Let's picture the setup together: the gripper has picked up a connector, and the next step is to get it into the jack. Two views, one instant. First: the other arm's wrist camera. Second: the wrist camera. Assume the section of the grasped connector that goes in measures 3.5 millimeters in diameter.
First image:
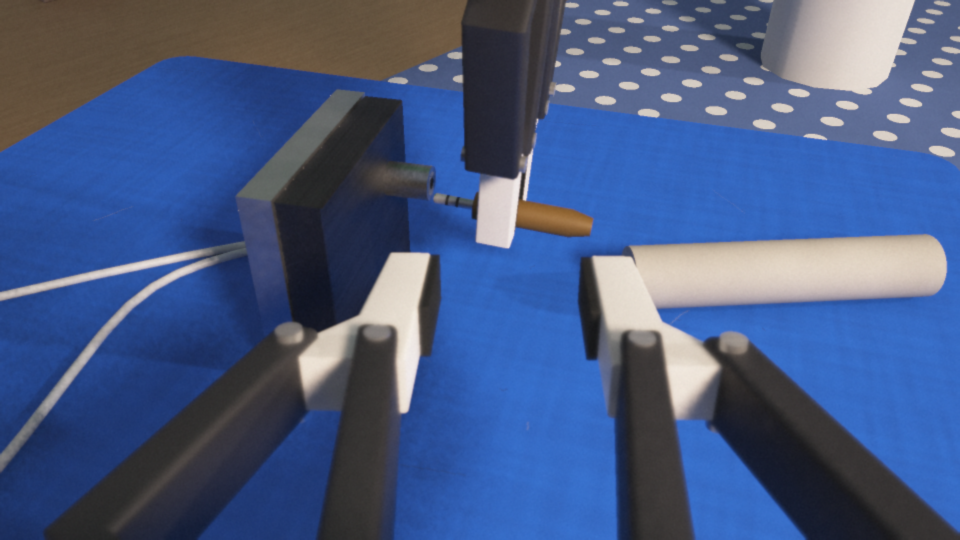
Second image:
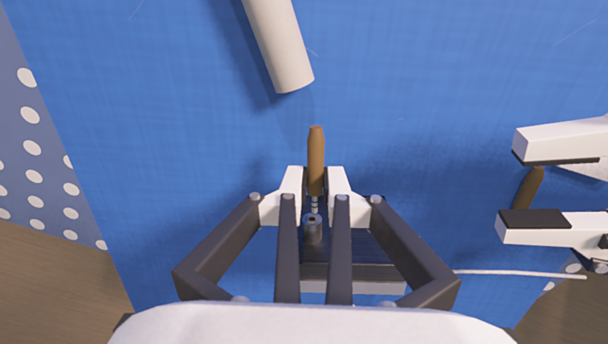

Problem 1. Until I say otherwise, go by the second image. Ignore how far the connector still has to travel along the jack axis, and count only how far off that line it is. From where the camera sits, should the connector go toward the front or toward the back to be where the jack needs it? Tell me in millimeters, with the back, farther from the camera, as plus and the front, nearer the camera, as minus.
-4.6 mm
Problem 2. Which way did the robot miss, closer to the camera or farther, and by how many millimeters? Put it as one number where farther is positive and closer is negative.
+4.6 mm
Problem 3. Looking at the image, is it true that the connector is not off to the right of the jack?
No
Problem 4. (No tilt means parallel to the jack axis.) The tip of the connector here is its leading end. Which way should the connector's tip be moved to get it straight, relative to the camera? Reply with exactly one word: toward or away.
away
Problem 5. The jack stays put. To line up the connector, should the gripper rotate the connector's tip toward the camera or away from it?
Rotate the tip 3° away from the camera.
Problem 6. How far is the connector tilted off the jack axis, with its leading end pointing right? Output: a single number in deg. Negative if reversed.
-1
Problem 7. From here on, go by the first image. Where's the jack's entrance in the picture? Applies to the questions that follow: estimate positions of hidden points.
(431, 183)
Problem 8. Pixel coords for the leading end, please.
(434, 197)
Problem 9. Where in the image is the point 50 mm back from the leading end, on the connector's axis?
(581, 225)
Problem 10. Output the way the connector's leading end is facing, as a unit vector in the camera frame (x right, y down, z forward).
[-0.97, -0.19, 0.14]
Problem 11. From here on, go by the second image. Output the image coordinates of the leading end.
(314, 212)
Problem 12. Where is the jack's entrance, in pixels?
(312, 218)
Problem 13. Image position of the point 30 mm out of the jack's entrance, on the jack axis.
(311, 175)
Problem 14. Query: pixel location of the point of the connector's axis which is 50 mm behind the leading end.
(315, 133)
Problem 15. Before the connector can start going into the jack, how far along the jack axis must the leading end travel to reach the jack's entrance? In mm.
1.3 mm
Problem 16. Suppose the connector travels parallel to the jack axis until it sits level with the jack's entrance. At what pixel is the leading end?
(314, 213)
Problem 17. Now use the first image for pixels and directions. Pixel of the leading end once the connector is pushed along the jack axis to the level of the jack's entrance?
(430, 197)
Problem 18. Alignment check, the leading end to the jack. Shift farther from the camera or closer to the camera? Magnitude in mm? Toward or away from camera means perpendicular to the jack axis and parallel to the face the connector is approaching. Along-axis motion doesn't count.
Closer, 1.2 mm
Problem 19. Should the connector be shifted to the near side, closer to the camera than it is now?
Yes
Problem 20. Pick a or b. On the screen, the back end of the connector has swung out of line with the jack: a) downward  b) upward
a
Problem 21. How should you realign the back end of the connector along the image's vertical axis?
Tilt it up
